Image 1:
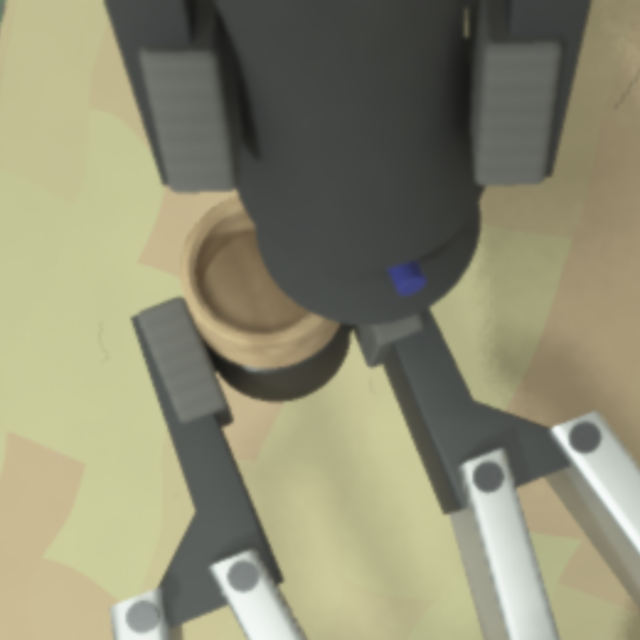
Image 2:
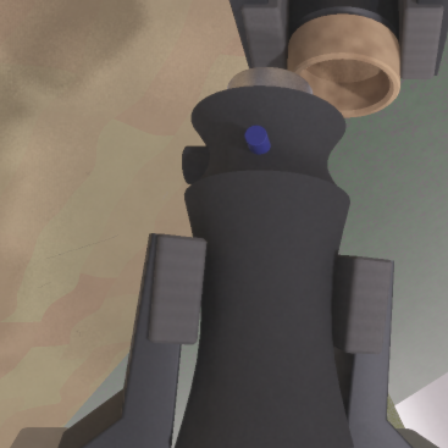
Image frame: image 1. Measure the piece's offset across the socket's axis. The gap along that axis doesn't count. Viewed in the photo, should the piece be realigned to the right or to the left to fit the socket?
Left
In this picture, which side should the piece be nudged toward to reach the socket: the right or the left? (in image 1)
It should be nudged toward the left.
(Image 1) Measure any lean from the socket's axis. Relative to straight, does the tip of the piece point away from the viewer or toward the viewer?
toward
